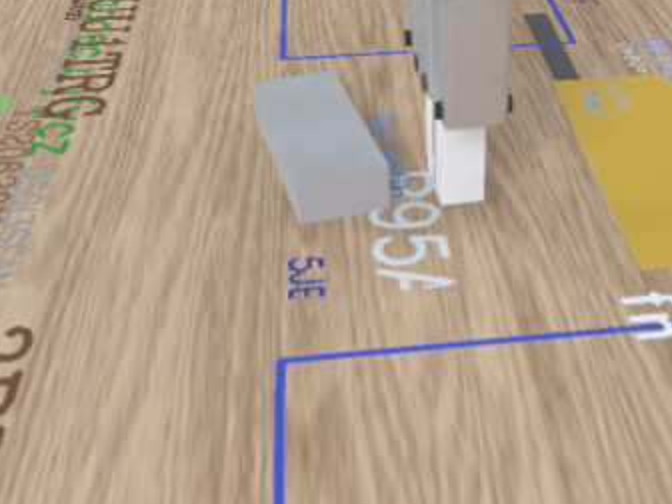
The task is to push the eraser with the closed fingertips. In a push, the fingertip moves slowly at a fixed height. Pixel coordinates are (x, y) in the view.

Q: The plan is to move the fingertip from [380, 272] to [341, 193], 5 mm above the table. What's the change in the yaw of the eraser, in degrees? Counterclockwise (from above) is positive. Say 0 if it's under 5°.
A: 0

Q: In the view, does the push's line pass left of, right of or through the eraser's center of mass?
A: Through it

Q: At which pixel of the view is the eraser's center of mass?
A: [317, 141]
